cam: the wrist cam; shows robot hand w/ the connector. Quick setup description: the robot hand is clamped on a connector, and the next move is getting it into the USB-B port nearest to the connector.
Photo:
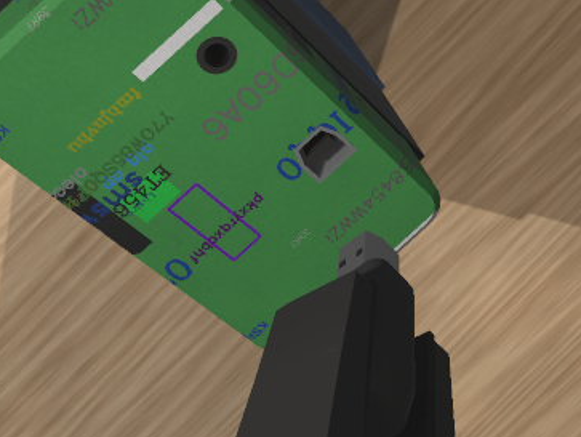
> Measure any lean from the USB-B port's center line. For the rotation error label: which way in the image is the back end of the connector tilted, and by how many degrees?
Left, 15°
